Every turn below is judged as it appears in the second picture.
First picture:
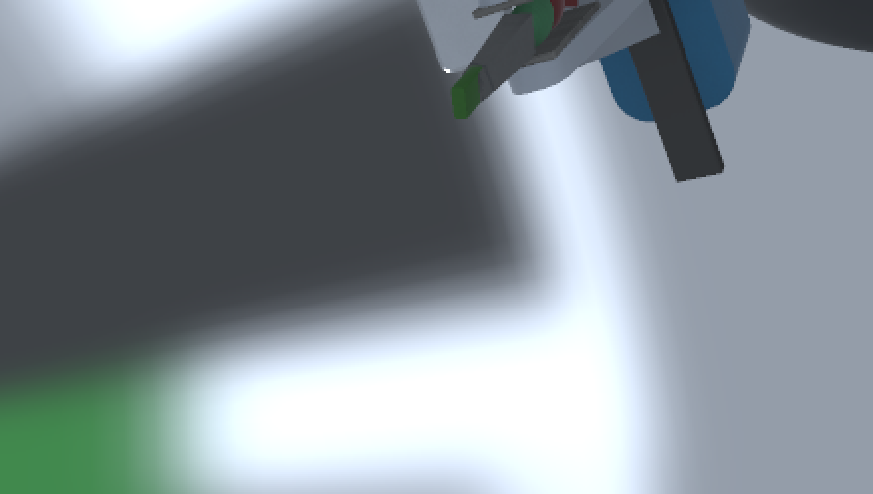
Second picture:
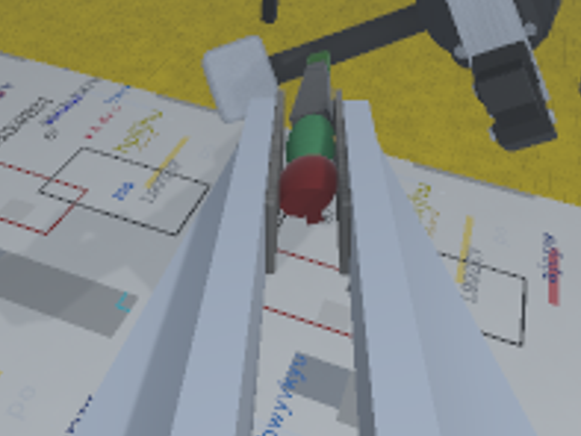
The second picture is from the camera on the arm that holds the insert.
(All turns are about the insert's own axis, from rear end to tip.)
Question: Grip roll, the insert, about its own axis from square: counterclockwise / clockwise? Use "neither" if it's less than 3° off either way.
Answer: counterclockwise
